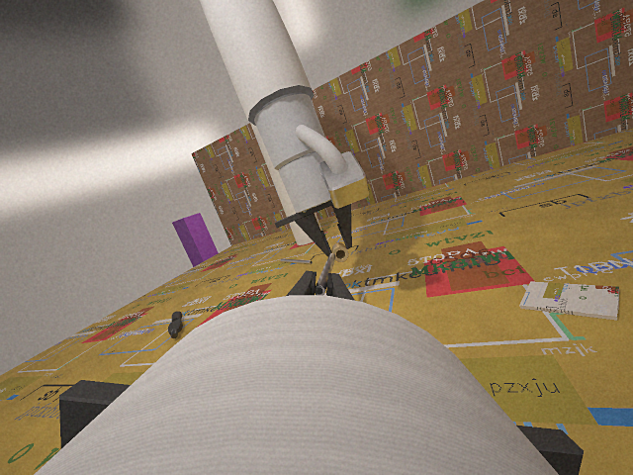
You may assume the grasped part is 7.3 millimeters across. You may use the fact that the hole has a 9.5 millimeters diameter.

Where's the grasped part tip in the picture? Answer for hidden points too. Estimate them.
(332, 256)

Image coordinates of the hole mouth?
(340, 254)

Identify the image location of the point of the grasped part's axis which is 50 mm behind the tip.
(328, 268)

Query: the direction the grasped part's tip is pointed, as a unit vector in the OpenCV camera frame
[0.13, -0.13, 0.98]

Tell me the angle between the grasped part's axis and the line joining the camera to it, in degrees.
12°

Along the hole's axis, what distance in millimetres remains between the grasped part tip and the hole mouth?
Unclear when looking along the axis: about 0 to 17 mm. A side view would help.

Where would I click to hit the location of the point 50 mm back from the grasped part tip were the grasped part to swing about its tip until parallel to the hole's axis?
(333, 268)

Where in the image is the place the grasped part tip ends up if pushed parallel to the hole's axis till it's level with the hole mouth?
(332, 256)

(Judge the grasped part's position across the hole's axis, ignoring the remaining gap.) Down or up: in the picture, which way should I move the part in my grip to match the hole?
up

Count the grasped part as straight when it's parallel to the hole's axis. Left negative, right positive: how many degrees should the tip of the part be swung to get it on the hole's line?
-6°

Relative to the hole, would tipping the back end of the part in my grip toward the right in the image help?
Yes
